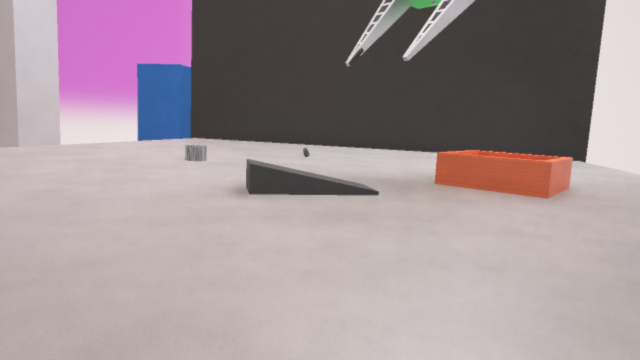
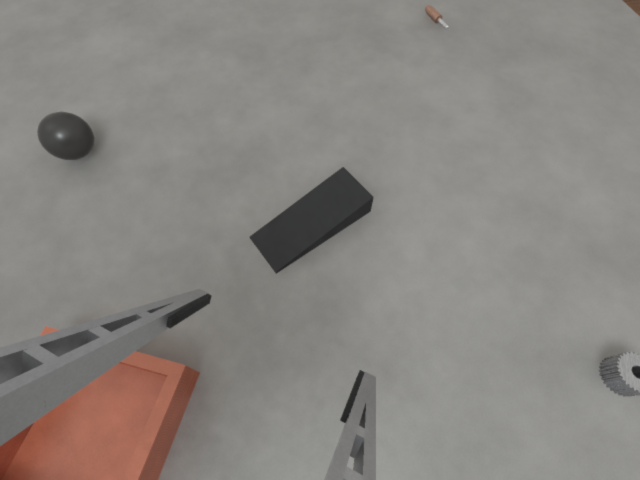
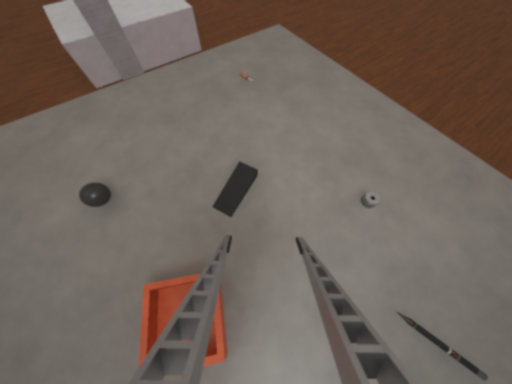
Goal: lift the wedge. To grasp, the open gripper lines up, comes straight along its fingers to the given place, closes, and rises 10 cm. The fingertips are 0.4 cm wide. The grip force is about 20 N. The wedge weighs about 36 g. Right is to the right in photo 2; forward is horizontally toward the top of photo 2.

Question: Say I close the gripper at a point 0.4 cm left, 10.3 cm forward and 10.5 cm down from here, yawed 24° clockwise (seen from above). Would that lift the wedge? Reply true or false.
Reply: true
